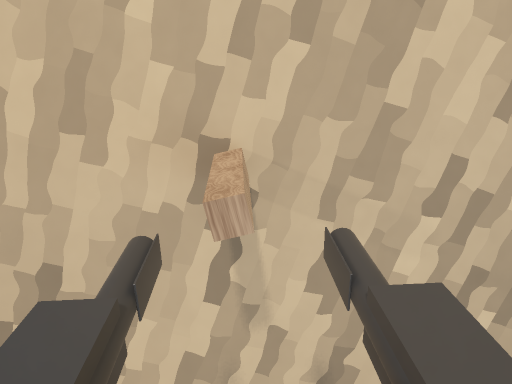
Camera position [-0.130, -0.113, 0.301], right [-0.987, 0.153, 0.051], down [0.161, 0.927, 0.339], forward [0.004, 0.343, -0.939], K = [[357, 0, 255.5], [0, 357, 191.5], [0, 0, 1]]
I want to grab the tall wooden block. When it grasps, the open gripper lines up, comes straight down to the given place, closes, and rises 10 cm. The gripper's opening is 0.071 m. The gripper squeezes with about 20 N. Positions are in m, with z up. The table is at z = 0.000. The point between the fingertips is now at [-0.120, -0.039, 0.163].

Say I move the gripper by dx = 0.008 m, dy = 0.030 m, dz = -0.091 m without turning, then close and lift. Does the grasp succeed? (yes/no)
no

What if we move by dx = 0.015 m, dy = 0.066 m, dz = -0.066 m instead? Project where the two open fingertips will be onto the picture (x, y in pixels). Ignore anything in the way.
[181, 290] and [287, 285]

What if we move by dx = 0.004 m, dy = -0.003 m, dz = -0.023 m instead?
[159, 222] and [304, 216]

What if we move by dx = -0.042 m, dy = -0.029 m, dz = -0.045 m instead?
[243, 144] and [378, 140]

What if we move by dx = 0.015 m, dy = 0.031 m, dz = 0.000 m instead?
[143, 312] and [297, 305]
